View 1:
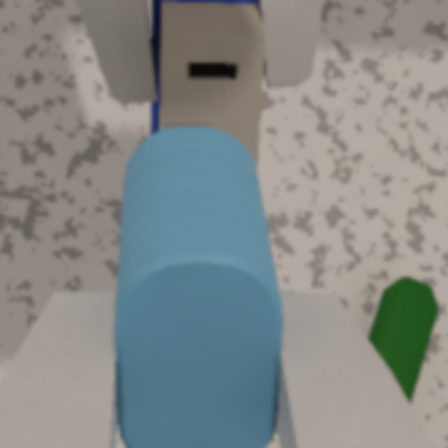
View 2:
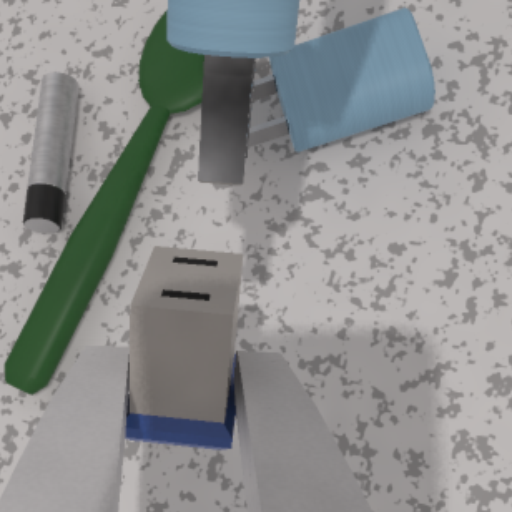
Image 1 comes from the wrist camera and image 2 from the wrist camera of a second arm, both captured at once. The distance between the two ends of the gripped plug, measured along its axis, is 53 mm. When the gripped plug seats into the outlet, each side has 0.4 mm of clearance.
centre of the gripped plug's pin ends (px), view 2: (223, 169)
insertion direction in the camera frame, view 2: [-0.05, 0.84, 0.54]
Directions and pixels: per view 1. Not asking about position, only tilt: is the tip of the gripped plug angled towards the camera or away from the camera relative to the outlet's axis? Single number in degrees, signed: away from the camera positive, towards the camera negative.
0.0
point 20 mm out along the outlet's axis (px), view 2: (197, 147)
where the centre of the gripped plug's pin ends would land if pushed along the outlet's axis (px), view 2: (216, 272)
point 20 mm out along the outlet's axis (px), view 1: (216, 163)
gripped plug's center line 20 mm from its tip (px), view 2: (234, 20)
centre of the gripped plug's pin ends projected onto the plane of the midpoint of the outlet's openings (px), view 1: (185, 130)
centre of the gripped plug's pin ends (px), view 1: (187, 171)
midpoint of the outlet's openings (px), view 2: (190, 277)
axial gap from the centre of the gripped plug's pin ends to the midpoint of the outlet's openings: 16.3 mm
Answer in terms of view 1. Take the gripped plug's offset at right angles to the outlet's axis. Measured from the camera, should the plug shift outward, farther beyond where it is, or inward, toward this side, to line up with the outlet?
Inward
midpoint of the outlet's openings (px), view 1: (210, 112)
